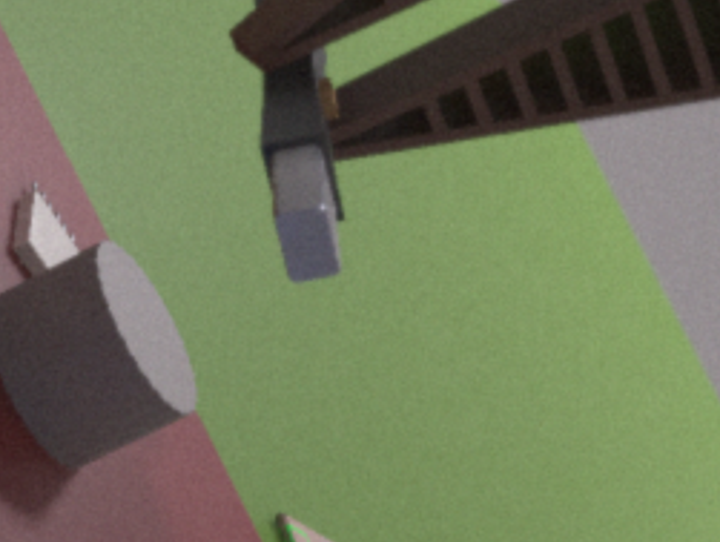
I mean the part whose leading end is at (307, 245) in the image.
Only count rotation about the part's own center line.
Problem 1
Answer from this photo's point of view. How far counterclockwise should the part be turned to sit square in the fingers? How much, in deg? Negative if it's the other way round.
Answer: +7
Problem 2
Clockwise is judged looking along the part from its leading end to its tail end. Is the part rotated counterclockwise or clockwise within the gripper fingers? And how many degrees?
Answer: 7° clockwise
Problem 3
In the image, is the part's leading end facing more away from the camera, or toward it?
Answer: Toward
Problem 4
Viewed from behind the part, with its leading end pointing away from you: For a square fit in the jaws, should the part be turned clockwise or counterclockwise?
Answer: Clockwise
